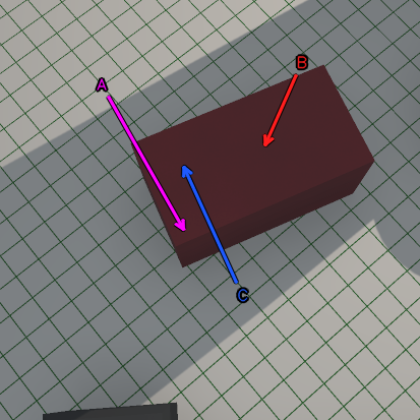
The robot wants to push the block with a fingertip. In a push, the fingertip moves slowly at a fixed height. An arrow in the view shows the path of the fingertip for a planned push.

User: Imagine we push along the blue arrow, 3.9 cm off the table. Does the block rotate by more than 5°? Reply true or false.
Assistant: true
